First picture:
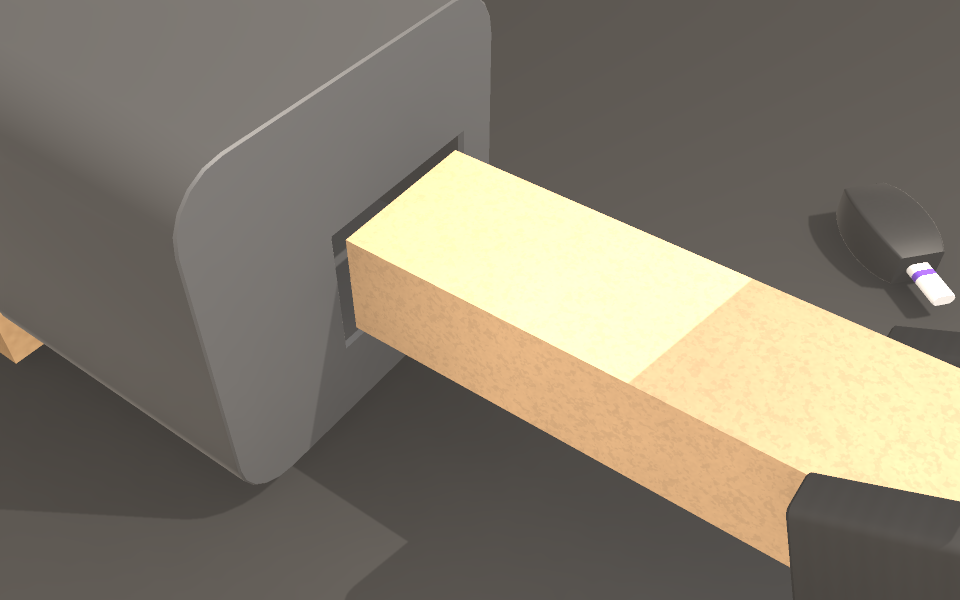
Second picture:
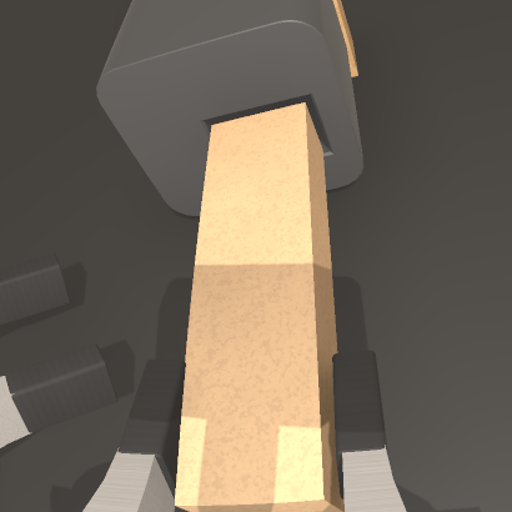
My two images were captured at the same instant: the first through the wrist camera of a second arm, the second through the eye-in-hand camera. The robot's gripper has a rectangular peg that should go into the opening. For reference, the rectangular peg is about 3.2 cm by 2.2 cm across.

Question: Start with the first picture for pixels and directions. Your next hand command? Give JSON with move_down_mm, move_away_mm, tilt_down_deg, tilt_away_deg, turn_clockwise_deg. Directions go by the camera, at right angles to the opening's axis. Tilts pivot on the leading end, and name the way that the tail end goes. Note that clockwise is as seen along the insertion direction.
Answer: {"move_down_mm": 0.2, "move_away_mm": 0.2, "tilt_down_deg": 0, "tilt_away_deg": 0, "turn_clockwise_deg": 0}

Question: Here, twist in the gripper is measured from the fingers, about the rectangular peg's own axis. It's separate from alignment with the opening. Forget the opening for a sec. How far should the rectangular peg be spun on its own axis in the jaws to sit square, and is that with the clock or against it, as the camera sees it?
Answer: 10.6 degrees with the clock
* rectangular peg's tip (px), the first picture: (406, 237)
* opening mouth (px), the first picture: (405, 238)
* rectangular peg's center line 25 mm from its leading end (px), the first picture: (515, 291)
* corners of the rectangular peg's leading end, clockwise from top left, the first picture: (345, 239), (455, 150), (456, 236), (356, 327)
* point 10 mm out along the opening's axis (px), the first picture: (447, 259)
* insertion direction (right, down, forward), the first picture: [-0.82, -0.41, 0.40]
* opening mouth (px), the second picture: (268, 137)
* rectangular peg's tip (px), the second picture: (268, 137)
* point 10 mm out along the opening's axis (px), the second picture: (268, 159)
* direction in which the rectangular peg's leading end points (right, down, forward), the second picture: [-0.03, -0.68, 0.73]
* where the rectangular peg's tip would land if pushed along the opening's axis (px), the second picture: (268, 137)
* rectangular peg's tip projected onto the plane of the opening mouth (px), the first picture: (405, 237)

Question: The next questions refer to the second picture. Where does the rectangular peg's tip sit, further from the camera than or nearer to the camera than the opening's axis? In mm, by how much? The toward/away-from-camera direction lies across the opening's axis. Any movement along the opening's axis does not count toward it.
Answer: 0.3 mm nearer
